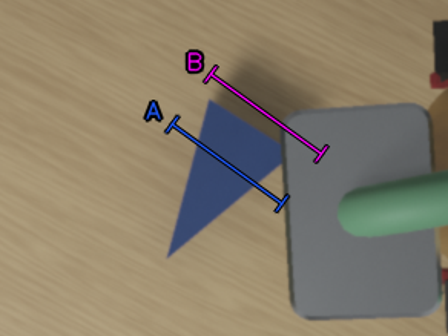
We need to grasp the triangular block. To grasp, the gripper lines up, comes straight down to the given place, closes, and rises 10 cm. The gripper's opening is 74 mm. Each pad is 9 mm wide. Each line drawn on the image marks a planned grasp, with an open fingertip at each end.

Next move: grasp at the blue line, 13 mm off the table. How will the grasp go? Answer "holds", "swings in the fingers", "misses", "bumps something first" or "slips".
holds
